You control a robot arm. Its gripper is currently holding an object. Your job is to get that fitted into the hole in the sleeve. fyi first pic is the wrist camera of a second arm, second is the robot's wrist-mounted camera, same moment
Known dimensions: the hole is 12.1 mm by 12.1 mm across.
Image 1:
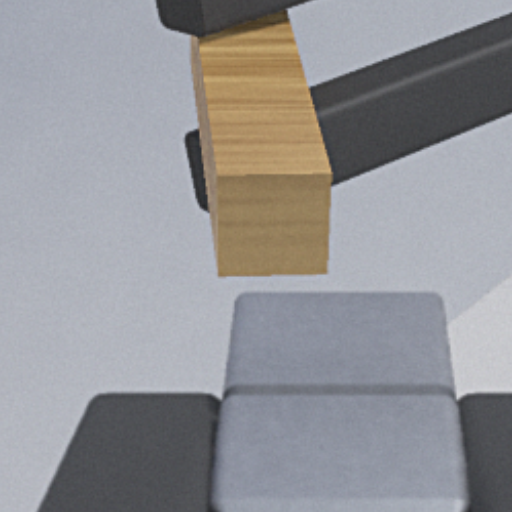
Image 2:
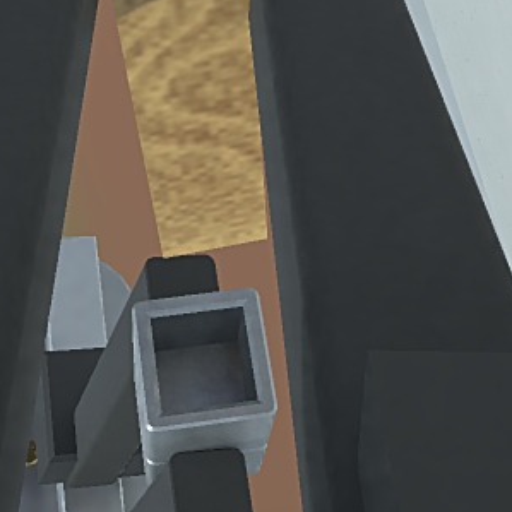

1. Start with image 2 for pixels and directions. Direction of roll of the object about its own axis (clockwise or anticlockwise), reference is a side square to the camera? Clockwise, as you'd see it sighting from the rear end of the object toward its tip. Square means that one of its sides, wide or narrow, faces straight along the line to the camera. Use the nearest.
Anticlockwise
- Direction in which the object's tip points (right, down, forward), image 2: [0.07, 0.62, 0.78]
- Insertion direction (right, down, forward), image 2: [-0.03, 0.54, 0.84]
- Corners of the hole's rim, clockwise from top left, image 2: [150, 316], [243, 304], [258, 398], [161, 411]
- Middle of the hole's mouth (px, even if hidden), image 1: [339, 382]
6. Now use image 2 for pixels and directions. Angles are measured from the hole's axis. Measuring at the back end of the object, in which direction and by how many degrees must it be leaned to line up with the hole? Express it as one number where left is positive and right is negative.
-6.2°
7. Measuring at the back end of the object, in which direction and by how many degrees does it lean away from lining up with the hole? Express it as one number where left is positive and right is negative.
+6.2°
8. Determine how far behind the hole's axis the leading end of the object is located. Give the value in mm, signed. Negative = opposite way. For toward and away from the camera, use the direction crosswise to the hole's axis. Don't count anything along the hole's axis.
+6.3
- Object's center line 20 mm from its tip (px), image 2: [192, 99]
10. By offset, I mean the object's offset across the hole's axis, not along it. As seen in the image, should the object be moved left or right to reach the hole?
Right
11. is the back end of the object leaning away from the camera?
yes
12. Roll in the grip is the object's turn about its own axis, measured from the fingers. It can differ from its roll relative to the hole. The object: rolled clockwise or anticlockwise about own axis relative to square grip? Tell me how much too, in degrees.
10.1° anticlockwise
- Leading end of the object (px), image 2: [206, 202]
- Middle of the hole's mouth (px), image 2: [203, 356]
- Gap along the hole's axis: 34.1 mm
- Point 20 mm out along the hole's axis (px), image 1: [339, 282]
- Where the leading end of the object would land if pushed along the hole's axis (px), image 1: [259, 384]
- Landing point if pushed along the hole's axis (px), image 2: [197, 307]
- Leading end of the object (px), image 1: [273, 226]
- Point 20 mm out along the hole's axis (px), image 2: [208, 304]
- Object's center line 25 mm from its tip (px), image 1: [254, 124]
